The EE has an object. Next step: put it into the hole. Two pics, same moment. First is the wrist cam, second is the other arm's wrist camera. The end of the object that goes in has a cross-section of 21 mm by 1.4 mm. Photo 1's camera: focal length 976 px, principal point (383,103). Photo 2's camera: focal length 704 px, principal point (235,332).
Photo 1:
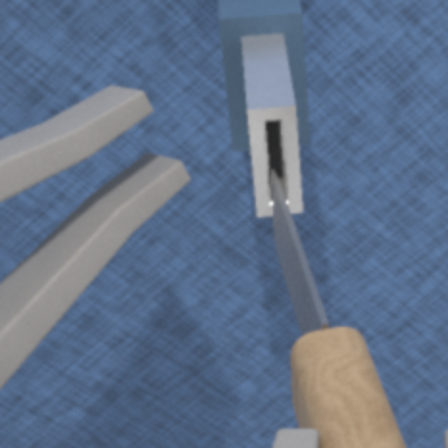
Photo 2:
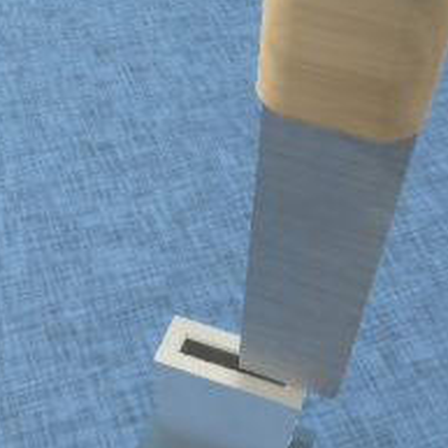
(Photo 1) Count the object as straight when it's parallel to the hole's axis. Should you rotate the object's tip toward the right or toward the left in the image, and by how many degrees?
Toward the right, 6°

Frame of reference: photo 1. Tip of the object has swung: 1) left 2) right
1

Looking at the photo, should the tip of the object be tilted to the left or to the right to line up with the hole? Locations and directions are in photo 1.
To the right.

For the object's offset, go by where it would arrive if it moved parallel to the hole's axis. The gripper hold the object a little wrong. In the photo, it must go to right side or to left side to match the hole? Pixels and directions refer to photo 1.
Right side

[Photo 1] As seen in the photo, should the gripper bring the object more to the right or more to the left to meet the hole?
It should bring it more to the right.

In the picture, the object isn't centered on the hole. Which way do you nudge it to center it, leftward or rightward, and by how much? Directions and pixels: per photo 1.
Rightward, 1.7 mm

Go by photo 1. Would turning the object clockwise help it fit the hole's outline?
No.

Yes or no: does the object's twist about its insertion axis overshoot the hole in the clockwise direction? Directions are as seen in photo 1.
Yes

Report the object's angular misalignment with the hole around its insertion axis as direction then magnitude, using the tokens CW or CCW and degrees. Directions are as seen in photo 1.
CW 2

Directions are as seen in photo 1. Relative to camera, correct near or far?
Near

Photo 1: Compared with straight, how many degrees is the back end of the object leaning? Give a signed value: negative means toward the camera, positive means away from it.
-2°
